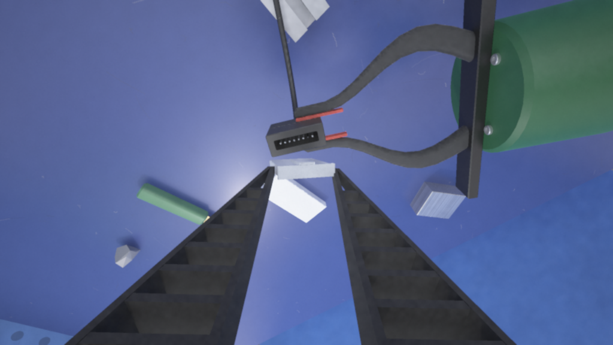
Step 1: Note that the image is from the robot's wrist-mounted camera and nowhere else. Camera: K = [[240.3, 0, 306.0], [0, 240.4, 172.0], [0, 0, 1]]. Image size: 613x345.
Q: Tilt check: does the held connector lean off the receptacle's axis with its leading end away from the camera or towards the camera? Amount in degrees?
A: away, 18°

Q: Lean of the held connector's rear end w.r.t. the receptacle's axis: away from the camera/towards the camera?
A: towards

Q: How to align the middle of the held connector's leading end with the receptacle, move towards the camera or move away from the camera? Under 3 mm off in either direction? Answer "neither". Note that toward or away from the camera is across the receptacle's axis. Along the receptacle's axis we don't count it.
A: towards

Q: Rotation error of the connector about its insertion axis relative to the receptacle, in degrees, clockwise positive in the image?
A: +15

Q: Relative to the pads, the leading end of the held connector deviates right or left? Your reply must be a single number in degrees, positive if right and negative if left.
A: -16

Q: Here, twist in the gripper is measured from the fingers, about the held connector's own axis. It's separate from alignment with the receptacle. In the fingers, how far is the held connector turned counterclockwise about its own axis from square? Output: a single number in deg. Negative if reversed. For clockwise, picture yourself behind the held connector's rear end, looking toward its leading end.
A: 3

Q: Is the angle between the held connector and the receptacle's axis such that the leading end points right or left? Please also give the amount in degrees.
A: left, 14°

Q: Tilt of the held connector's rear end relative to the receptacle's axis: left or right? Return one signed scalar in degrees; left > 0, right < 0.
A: -14

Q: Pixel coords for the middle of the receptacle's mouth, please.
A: (296, 140)

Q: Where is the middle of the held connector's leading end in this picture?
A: (291, 163)

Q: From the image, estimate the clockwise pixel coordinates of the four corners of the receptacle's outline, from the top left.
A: (273, 140), (317, 130), (319, 140), (276, 150)

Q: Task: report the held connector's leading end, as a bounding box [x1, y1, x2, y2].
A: [269, 158, 312, 169]

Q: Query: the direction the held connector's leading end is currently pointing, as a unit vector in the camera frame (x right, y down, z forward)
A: [-0.28, -0.14, 0.95]

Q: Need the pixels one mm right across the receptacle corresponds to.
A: 1.9

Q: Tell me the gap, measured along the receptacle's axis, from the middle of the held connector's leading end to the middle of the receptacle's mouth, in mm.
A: 4.7 mm

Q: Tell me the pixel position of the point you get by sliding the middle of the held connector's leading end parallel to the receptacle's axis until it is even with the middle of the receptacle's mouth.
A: (291, 160)

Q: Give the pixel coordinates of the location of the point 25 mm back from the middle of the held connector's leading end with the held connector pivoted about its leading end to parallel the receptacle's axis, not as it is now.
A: (289, 186)
